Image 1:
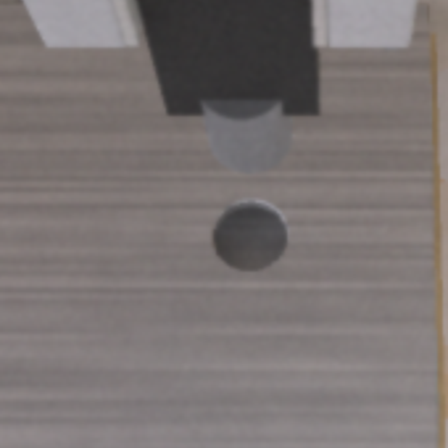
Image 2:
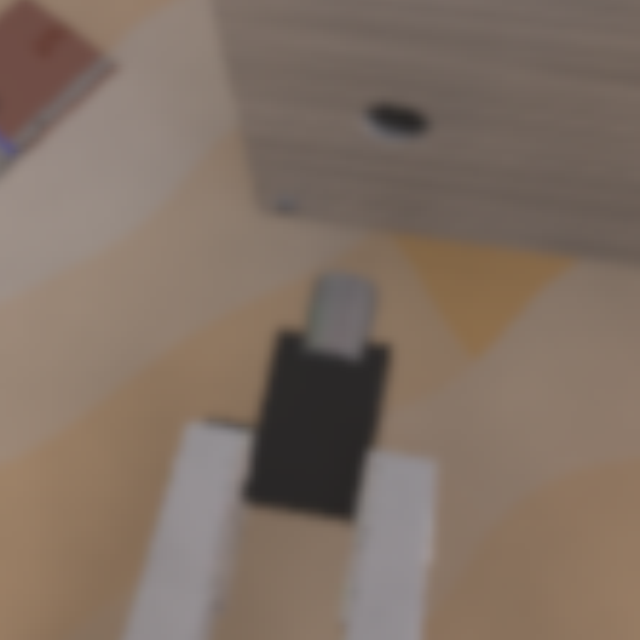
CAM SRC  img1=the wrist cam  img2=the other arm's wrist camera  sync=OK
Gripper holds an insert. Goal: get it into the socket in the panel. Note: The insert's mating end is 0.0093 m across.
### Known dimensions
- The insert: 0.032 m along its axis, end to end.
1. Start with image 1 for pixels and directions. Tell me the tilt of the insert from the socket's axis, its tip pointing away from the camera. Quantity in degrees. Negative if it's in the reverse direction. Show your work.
If it were straight, the insert would be seen about 28° from end-on
It's seen about 31° from end-on
Its back end leans 31 - 28 = 3° away from the camera, so its tip points toward the camera
Final answer: -3
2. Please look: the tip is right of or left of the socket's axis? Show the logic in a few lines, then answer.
Tip at (251, 137), socket at (250, 234)
Gap along the axis ≈ 26.7 mm
Pushed straight in, it lands at (266, 234)
Its miss has a component of 16.4 px right
Scale that way ≈ 7.61 px/mm
Offset = 16.4 / 7.61 = 2.2 mm
Final answer: right
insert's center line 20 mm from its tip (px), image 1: (233, 28)
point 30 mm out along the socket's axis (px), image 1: (228, 123)
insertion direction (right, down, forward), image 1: [-0.01, 0.29, 0.96]
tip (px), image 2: (346, 285)
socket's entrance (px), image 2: (395, 123)
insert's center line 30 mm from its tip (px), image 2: (304, 493)
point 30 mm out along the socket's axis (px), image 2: (357, 309)
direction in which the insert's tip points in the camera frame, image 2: [0.18, -0.91, 0.38]
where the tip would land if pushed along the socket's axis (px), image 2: (381, 122)
